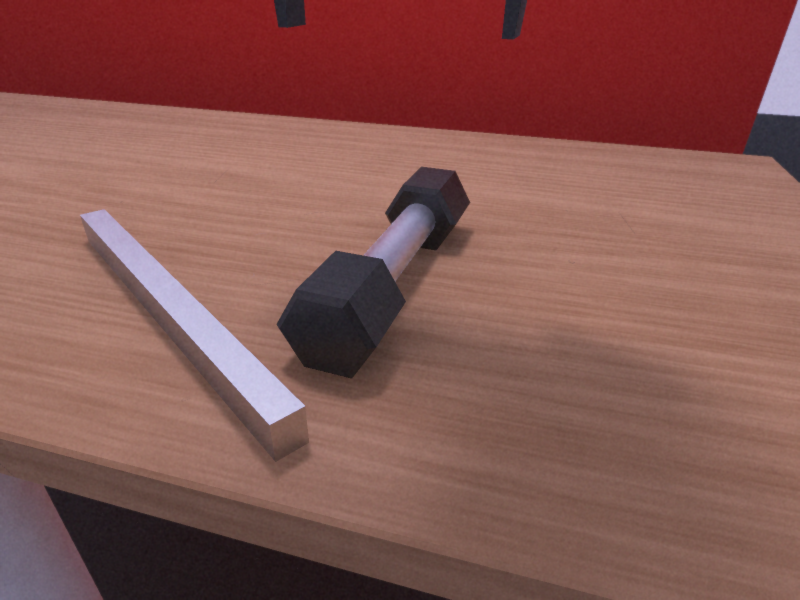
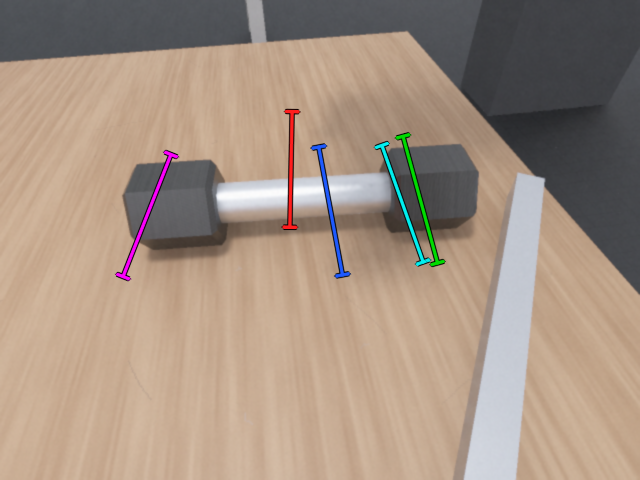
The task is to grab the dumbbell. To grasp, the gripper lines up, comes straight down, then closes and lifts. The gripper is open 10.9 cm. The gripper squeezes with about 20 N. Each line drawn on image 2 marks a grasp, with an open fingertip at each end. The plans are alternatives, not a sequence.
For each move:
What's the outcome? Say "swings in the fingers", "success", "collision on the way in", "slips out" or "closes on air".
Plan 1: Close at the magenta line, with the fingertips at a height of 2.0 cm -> swings in the fingers
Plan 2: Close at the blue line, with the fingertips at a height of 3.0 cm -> slips out
